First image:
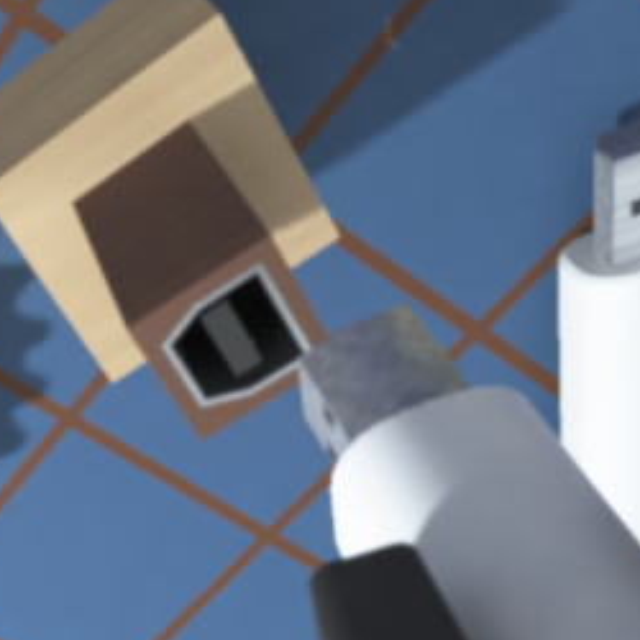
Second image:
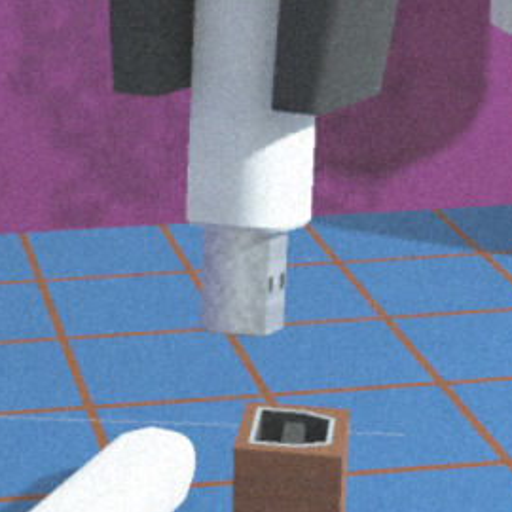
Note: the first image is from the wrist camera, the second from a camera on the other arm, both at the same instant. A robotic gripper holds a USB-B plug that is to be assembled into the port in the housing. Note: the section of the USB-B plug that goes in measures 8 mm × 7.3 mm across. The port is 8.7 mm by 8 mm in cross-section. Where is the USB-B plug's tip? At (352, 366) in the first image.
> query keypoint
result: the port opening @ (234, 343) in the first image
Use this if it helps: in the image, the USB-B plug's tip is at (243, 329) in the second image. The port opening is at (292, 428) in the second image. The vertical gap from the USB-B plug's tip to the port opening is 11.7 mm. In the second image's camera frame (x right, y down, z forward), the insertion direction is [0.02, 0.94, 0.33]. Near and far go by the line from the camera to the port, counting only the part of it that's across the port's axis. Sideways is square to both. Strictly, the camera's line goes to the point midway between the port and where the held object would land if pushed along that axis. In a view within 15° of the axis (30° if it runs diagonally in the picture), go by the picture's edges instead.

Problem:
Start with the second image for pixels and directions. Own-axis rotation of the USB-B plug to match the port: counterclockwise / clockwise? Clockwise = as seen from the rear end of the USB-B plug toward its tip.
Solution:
Counterclockwise

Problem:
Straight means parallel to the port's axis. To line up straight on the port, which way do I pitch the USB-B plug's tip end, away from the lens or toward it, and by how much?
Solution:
Away from the lens, 11.6°

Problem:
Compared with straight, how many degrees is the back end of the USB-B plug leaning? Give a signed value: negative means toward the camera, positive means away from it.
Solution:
+11.6°

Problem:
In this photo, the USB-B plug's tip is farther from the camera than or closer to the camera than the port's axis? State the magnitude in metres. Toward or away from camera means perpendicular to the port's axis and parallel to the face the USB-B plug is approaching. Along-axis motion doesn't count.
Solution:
0.000 m

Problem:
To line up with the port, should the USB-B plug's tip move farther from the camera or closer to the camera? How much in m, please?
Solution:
0.000 m

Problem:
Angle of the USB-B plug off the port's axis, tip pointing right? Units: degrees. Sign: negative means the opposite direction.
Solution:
-0.8
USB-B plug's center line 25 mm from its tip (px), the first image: (524, 619)
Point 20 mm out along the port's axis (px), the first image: (307, 474)
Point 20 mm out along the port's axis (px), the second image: (298, 263)
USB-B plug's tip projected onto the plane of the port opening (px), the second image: (240, 424)
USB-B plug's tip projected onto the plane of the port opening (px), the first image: (304, 297)

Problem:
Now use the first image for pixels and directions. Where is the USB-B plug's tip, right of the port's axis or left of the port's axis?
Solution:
Right
